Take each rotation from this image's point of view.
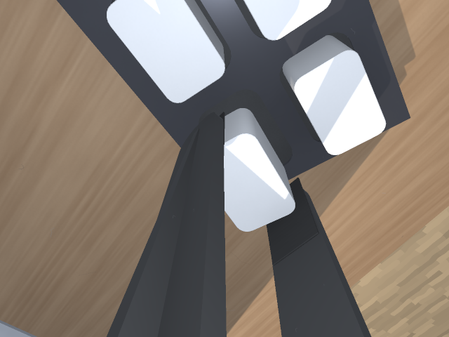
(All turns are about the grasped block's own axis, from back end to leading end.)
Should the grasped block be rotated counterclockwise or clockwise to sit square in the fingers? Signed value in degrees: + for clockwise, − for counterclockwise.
-16

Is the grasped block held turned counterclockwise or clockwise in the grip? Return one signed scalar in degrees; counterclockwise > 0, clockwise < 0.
-16

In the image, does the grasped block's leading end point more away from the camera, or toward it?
away
